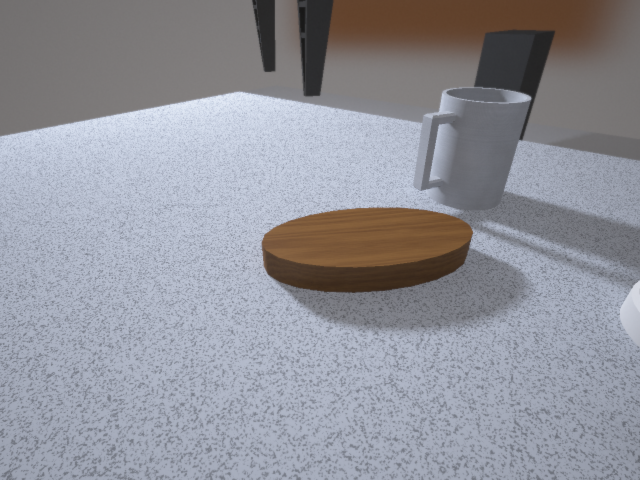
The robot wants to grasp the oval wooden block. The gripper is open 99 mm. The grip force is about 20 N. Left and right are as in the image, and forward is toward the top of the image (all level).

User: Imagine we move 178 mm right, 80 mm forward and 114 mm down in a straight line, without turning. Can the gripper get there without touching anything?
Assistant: No.
